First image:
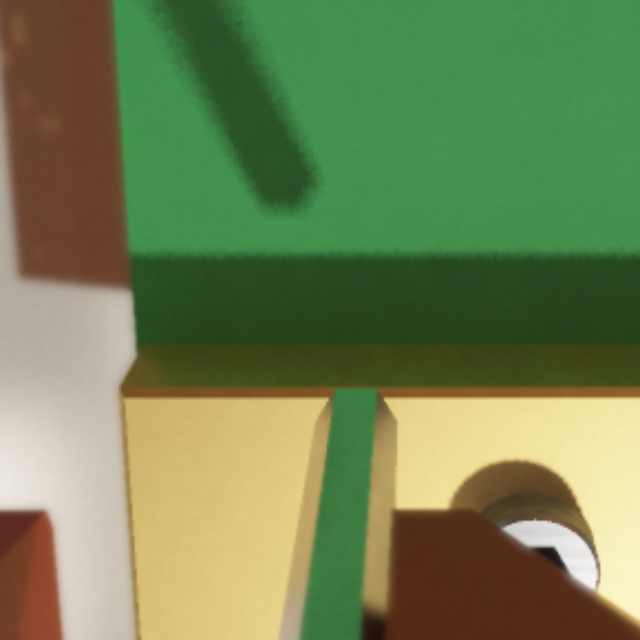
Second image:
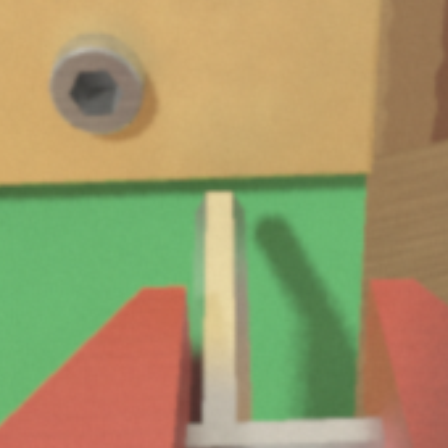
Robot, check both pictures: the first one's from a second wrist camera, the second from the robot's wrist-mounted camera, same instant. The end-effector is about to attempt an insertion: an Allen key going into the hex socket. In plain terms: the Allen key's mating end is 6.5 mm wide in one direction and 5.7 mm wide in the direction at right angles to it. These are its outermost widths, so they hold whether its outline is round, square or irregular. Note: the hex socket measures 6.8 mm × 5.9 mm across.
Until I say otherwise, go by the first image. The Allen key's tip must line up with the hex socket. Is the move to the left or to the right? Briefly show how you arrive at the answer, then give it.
Tip at (356, 419), hex socket at (533, 577)
Gap along the axis ≈ 2.5 mm
Pushed straight in, it lands at (358, 407)
Its miss has a component of 165.4 px to the left
Scale that way ≈ 12.02 px/mm
Offset = 165.4 / 12.02 = 13.8 mm
Final answer: Right
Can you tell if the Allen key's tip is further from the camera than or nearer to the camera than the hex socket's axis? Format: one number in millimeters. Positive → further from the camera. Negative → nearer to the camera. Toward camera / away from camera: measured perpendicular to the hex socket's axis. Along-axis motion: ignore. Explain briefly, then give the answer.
The first image: tip at (356, 419), hex socket at (533, 577)
The second image: tip at (220, 209), hex socket at (95, 93)
Let g be the gap along the axis, d the offset away from the first image's camera, and s the offset to the right in the first image
s ≈ -13.8 mm
In the first image it looks -14.3 mm out along the axis: 0.5 g + 0.86 d + 0.1 s = -14.3
In the second image it looks 10.9 mm out along the axis: 0.45 g - 0.84 d + 0.3 s = 10.9
Solving: g = 2.6 mm, d = -16.5 mm
Final answer: -16.5
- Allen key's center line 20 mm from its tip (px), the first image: (344, 539)
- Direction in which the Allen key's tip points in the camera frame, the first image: [0.00, -0.29, 0.96]
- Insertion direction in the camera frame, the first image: [0.00, -0.29, 0.96]
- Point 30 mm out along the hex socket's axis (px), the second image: (72, 224)
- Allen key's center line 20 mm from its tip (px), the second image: (220, 299)
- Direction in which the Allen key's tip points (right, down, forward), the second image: [-0.03, -0.67, 0.74]
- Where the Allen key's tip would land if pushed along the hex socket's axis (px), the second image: (220, 199)
